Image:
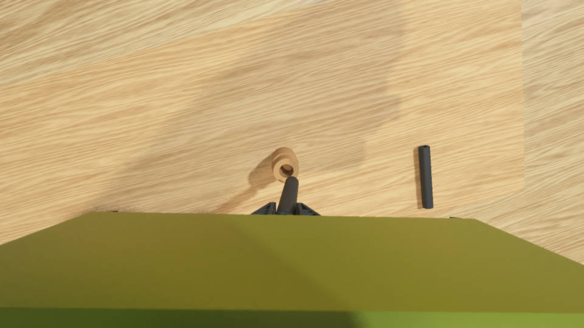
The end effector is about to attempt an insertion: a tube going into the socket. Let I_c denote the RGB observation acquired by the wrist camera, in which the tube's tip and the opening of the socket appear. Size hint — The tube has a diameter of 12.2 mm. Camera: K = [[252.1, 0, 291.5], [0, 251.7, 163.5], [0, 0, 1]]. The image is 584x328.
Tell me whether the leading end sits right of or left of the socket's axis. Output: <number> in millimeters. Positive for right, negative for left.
+2.8
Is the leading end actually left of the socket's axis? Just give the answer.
no
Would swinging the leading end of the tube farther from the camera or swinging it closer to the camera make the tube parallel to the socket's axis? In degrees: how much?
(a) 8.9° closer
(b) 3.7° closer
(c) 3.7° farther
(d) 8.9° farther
b
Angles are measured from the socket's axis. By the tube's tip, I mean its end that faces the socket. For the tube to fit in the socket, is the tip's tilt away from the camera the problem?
Yes
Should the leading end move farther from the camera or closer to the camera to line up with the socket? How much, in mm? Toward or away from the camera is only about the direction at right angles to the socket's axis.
6.2 mm closer
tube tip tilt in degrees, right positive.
6.9
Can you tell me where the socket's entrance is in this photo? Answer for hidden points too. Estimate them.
(286, 171)
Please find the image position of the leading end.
(291, 182)
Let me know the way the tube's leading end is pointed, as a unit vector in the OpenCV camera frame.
[0.05, -0.21, 0.98]
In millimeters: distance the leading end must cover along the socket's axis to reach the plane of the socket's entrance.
Can't tell exactly from this far: about 0 to 23 mm. A closer look would help.
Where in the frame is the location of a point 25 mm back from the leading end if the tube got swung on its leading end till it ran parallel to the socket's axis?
(294, 192)
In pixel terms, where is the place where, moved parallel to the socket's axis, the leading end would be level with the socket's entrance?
(290, 176)
